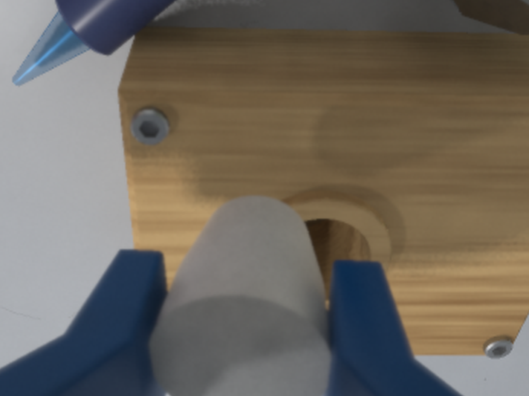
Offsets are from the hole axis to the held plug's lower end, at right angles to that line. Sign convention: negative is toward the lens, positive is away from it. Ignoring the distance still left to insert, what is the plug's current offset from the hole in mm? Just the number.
-20
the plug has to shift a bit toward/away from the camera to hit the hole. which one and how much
away, 20 mm
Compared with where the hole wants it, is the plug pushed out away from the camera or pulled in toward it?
Pulled in
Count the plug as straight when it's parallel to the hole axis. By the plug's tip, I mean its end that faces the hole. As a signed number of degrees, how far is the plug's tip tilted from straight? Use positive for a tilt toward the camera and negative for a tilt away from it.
-4°
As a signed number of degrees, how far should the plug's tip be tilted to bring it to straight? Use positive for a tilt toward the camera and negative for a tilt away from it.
+4°
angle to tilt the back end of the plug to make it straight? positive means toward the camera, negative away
-4°
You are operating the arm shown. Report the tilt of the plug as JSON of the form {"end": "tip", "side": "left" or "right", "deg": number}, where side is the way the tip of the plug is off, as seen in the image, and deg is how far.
{"end": "tip", "side": "right", "deg": 8}
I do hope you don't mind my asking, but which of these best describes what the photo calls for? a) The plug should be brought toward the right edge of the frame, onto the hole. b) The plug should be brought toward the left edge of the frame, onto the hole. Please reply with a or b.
a
